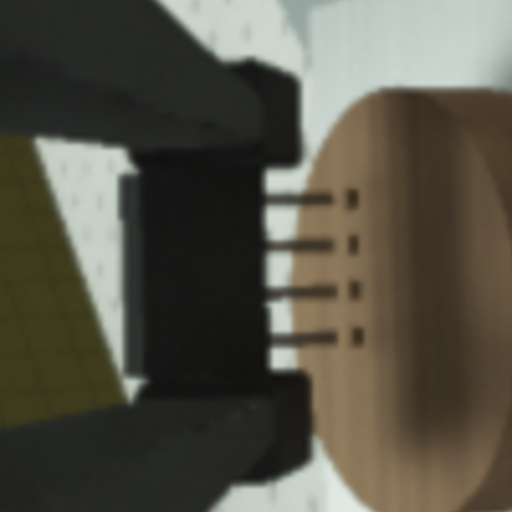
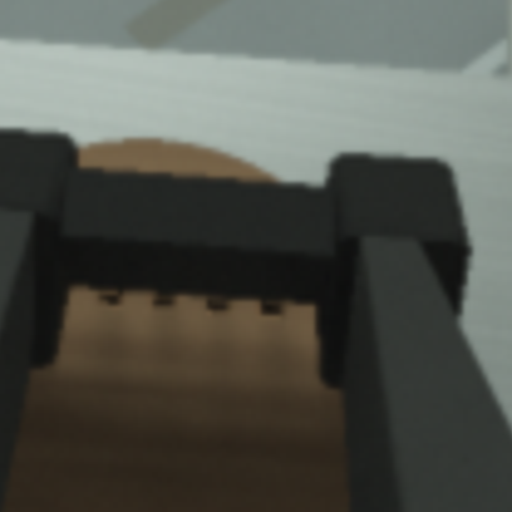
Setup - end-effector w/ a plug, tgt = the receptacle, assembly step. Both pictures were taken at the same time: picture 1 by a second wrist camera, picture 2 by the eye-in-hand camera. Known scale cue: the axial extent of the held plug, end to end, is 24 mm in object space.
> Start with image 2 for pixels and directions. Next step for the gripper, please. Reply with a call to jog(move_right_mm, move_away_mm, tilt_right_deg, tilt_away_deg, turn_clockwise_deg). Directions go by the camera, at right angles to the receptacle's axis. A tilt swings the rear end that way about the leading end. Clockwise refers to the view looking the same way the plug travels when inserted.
jog(0.0, 0.2, 0, 0, 0)
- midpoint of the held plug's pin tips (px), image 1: (333, 268)
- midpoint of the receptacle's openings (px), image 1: (354, 267)
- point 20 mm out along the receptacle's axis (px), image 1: (188, 273)
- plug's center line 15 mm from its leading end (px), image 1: (208, 272)
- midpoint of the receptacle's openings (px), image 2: (191, 298)
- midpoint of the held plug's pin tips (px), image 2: (192, 292)
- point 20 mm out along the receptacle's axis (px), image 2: (196, 233)
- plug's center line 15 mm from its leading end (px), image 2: (196, 244)
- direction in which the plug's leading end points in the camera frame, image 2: [-0.03, 0.33, 0.94]
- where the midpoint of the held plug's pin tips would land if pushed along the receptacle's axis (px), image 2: (191, 300)
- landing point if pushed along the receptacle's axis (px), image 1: (354, 267)
